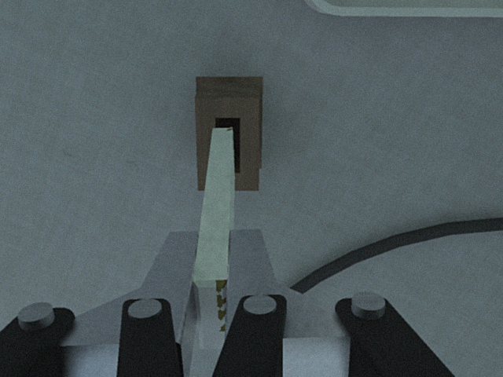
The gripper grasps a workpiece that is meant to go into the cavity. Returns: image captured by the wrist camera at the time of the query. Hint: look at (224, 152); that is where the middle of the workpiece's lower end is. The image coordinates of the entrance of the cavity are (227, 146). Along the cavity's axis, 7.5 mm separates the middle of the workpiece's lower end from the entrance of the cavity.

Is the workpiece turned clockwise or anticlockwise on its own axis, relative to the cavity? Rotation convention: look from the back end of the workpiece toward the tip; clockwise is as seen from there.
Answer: anticlockwise

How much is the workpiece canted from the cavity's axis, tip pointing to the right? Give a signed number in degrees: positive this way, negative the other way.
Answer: -0.9

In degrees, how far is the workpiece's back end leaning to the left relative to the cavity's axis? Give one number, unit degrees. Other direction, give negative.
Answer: -0.9

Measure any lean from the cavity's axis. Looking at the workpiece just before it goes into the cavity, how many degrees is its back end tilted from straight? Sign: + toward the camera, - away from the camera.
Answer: -8.3°

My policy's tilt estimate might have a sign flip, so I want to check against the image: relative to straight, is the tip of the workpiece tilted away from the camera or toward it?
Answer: The tip is tilted toward the camera.

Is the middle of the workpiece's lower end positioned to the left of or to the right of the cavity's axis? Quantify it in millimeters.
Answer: 1.0 mm left

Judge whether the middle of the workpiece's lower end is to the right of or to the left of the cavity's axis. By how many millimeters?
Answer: 1.0 mm left

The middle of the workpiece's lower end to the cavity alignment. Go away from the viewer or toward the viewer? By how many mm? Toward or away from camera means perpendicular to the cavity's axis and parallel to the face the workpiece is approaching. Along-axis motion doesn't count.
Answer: 0.2 mm away

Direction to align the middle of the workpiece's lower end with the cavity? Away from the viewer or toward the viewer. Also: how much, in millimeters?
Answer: 0.2 mm away

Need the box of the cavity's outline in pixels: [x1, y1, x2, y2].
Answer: [215, 117, 240, 173]

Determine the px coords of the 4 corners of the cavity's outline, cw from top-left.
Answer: (215, 117), (240, 117), (240, 173), (216, 173)

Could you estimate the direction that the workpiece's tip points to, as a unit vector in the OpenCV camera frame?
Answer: [-0.02, -0.49, 0.87]

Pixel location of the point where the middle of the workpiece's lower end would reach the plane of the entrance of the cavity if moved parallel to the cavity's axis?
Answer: (224, 145)
